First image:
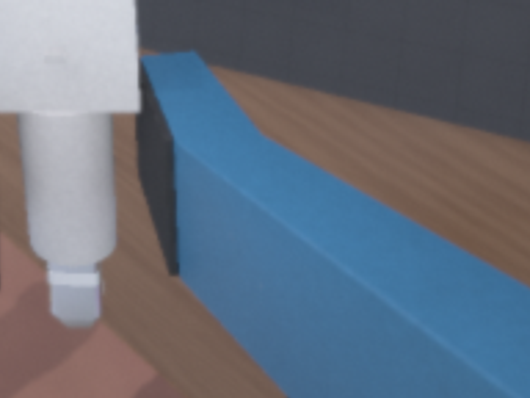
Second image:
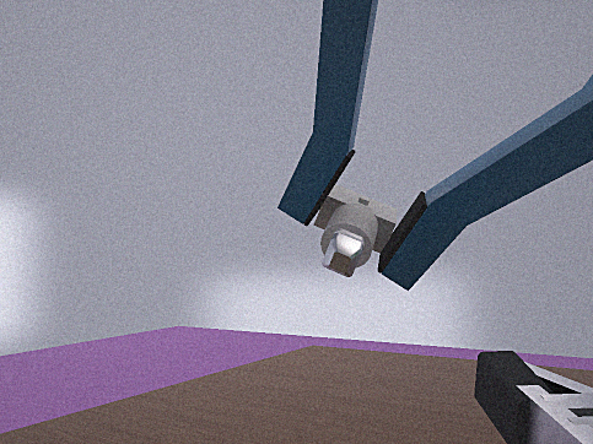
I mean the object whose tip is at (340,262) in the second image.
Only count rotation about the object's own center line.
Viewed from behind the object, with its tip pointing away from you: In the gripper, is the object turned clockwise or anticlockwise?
clockwise
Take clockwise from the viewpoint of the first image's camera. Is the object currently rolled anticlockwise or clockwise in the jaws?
clockwise
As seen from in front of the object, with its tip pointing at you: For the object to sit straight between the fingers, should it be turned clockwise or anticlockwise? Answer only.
clockwise
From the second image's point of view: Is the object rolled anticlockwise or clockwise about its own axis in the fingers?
anticlockwise
